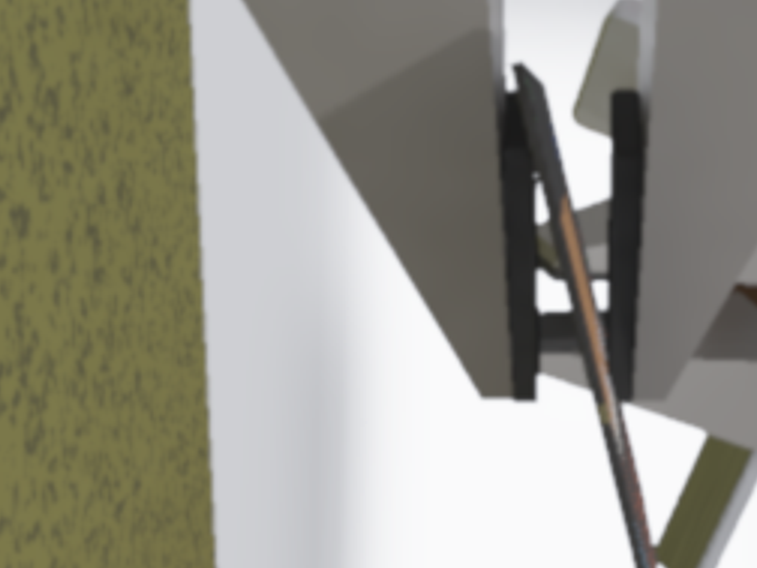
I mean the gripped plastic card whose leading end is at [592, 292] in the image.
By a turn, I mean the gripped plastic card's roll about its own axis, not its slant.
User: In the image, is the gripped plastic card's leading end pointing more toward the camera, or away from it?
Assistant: Away
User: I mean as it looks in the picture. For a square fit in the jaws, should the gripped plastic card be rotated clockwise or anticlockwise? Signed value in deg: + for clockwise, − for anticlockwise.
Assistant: 13.7
